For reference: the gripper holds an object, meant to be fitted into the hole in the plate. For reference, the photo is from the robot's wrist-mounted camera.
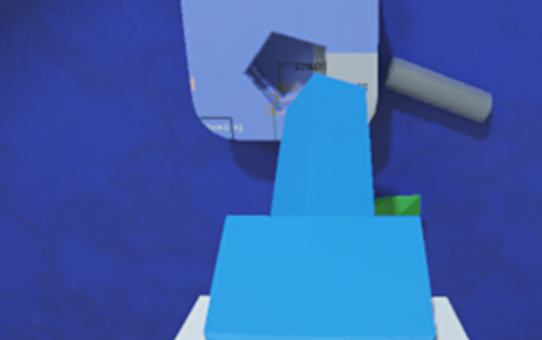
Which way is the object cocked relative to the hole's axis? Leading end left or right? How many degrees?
Left, 2°
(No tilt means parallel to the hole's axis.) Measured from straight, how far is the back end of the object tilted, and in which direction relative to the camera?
8°, away from the camera
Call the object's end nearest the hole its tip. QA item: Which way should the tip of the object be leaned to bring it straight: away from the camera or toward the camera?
The tip should be leaned 8° away from the camera.
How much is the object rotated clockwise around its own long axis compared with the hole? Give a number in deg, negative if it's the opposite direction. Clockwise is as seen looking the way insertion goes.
1
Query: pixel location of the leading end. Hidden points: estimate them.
(329, 107)
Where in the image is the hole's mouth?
(289, 74)
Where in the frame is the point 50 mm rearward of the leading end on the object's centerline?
(326, 194)
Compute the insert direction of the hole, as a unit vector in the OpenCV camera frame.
[0.02, -0.46, 0.89]
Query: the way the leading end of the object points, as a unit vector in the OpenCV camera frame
[0.01, -0.58, 0.82]
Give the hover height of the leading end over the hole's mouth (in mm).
28.7 mm
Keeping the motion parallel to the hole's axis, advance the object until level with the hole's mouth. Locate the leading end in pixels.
(331, 78)
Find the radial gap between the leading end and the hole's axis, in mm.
18.5 mm
